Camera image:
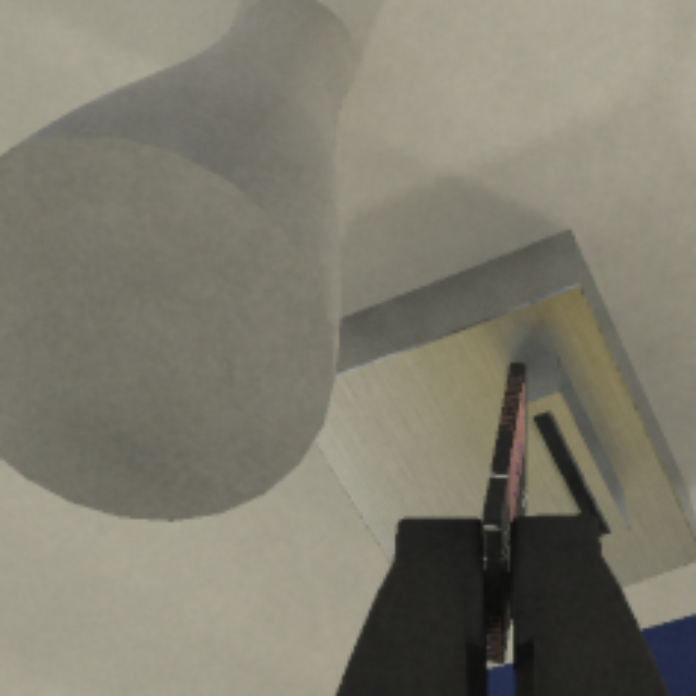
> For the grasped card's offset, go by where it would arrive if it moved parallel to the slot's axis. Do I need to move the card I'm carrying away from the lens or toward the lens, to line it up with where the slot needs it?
I need to move it away from the lens.
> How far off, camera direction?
16.2 mm too close to the camera.
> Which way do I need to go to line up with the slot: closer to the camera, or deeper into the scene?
Deeper into the scene.
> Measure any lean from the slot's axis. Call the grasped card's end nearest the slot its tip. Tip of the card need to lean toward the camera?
No
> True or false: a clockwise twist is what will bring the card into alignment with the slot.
False
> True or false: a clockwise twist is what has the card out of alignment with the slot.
True
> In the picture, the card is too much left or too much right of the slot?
Too much left
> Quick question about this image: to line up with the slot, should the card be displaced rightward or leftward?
It should be displaced rightward.
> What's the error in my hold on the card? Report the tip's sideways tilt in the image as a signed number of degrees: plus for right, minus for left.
6.3°
